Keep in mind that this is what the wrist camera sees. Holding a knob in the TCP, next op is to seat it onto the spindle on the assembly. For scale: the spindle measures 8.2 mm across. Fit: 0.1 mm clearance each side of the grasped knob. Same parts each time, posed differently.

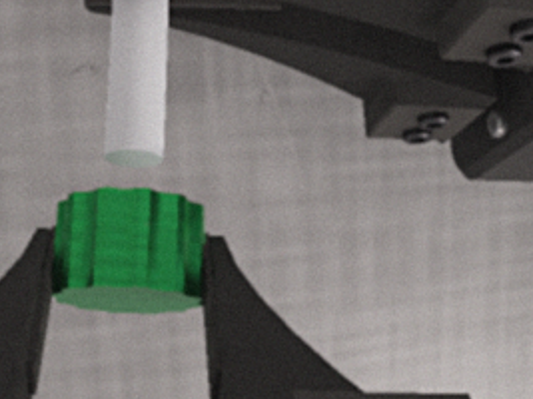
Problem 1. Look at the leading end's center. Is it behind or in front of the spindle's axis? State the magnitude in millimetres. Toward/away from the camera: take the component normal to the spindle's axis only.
Behind, 2 mm
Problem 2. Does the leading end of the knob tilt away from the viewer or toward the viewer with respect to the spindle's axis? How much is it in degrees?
Away, 2 deg
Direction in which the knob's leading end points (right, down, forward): [0.05, -0.97, 0.23]

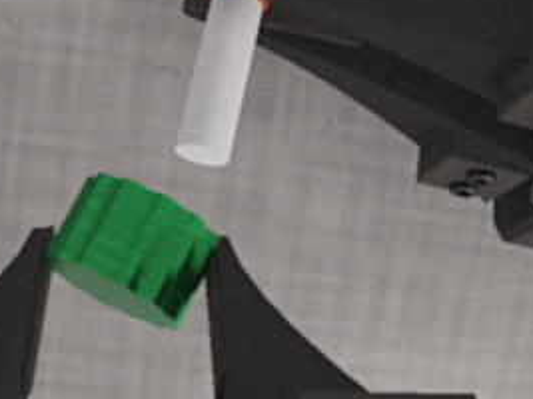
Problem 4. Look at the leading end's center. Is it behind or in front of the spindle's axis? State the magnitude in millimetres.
In front, 7 mm
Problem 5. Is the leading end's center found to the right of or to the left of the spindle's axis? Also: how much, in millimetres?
Left, 5 mm
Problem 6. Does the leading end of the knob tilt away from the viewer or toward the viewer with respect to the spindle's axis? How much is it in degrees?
Away, 1 deg
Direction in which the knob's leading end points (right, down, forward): [0.46, -0.87, 0.21]

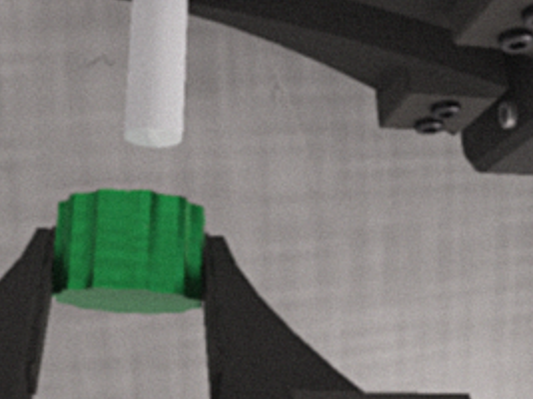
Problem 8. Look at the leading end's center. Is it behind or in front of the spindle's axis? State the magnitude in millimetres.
Behind, 1 mm
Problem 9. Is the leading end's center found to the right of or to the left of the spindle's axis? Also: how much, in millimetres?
Left, 2 mm
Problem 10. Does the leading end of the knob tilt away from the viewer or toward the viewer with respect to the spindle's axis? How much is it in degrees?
0 deg
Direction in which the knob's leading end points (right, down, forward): [0.06, -0.97, 0.22]

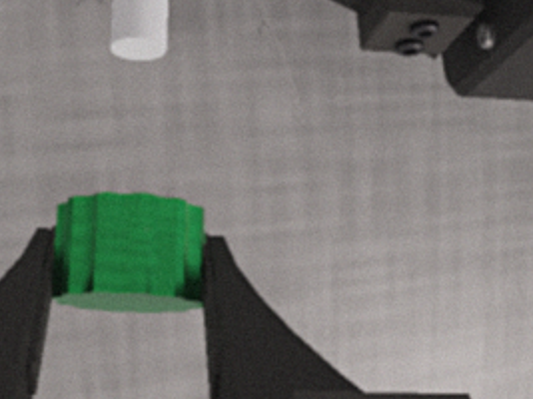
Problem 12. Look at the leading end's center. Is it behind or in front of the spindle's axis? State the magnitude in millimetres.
0 mm
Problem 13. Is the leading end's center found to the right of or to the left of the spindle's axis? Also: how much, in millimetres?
0 mm
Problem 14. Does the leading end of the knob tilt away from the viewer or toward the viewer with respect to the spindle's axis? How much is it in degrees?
0 deg
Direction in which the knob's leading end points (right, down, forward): [0.05, -0.98, 0.19]

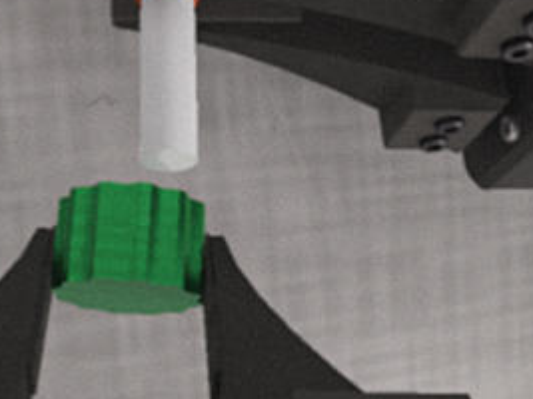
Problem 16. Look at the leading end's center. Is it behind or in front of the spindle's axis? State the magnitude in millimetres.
0 mm
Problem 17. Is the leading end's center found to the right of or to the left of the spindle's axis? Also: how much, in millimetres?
Left, 5 mm
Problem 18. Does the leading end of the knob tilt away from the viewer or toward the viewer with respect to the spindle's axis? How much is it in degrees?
0 deg
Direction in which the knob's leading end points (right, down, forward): [0.07, -0.96, 0.28]

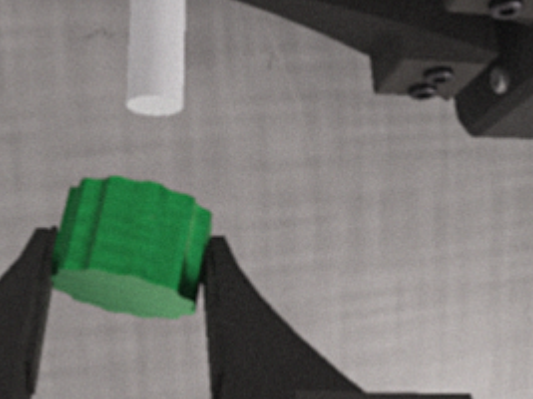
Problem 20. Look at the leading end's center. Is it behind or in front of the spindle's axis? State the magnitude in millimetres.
In front, 1 mm
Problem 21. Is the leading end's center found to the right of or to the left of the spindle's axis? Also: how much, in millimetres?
Left, 1 mm
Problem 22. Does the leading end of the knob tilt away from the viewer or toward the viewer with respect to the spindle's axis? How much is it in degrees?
Away, 7 deg
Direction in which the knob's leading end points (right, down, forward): [0.21, -0.93, 0.30]
